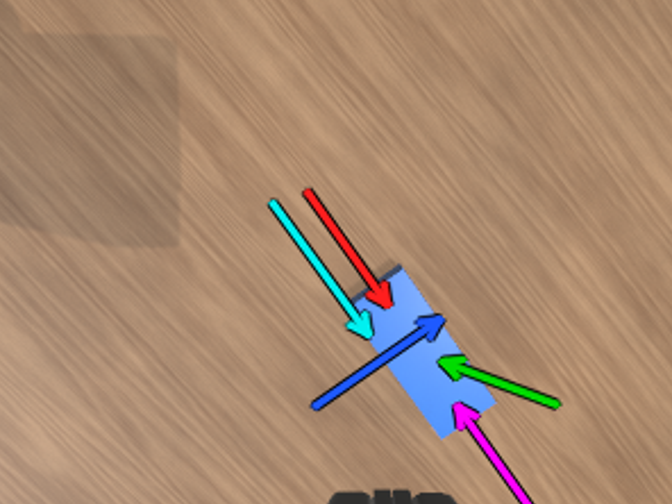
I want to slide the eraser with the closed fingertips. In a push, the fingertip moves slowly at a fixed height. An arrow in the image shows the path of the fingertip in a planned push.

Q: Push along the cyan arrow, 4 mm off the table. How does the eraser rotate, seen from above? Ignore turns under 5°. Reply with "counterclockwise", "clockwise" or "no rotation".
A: counterclockwise
